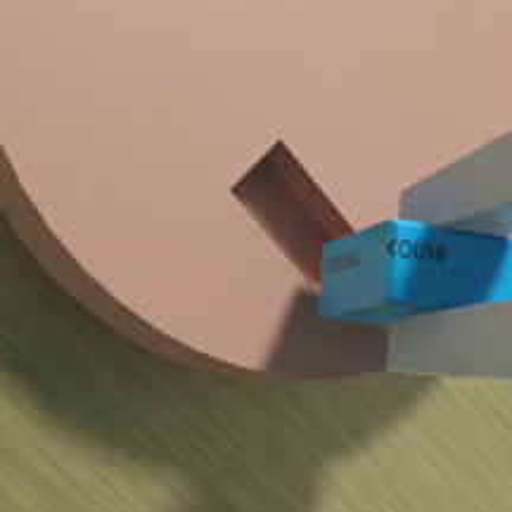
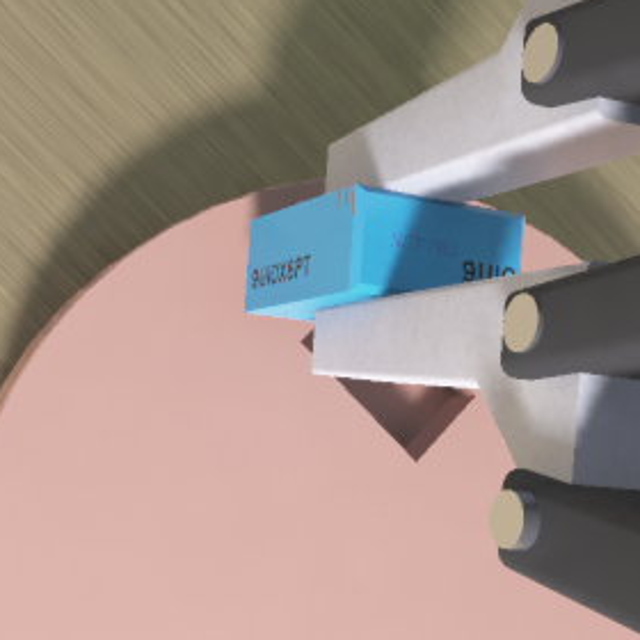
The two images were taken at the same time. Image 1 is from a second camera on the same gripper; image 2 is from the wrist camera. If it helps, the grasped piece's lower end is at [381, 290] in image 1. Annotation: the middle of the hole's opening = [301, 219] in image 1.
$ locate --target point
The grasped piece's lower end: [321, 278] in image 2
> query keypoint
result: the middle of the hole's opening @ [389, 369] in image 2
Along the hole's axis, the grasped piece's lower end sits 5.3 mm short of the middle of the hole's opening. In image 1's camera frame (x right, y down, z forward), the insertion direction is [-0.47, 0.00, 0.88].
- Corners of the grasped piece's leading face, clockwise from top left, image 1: [325, 251], [440, 268], [435, 327], [320, 313]
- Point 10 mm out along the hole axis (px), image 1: [334, 208]
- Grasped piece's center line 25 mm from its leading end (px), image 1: [460, 271]
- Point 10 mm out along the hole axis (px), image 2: [422, 365]
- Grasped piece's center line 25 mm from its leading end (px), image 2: [440, 251]
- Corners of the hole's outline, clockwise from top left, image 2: [362, 275], [476, 395], [416, 462], [300, 341]
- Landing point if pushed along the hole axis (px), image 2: [306, 283]
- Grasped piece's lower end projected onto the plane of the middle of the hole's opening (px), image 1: [363, 293]
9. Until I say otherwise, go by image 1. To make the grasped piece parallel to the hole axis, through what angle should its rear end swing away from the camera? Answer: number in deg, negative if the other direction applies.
8.9
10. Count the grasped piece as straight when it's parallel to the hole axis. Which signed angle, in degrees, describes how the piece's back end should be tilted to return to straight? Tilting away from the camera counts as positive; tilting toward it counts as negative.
+8.9°
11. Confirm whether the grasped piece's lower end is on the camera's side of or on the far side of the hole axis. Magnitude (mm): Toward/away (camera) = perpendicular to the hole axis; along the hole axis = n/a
Far side, 8 mm
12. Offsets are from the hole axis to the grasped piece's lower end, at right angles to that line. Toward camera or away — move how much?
8 mm toward the camera.
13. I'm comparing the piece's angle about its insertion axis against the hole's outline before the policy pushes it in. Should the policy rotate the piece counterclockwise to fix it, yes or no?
No.
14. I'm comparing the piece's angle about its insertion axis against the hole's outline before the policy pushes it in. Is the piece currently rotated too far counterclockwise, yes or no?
Yes.
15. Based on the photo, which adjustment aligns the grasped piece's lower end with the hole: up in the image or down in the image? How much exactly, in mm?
Up, 13 mm
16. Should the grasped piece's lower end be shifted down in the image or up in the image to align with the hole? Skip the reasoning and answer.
Up
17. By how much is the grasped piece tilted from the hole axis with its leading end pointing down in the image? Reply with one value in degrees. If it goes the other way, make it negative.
2.2
